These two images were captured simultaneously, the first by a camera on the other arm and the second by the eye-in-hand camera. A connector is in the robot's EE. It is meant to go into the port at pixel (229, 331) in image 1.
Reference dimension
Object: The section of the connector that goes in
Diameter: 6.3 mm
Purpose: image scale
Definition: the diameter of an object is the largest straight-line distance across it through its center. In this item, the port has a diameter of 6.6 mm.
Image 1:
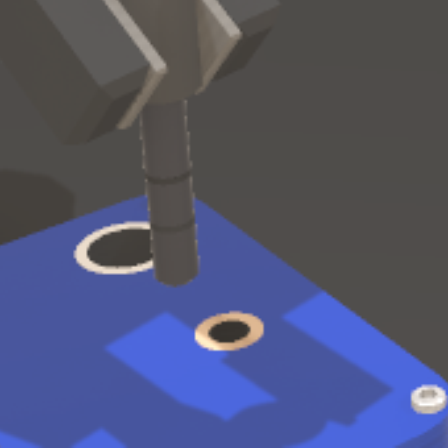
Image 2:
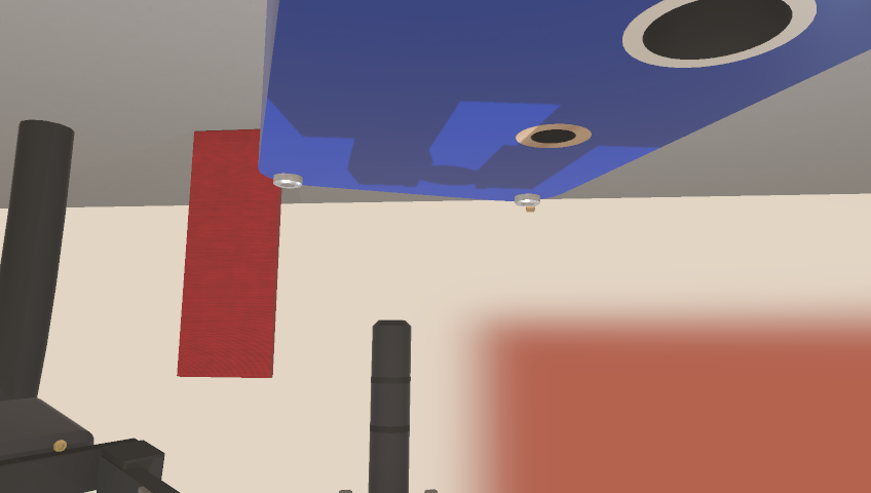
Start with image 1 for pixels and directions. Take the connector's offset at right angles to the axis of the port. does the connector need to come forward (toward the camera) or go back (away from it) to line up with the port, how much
back, 27.6 mm

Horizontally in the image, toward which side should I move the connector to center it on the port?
The right.
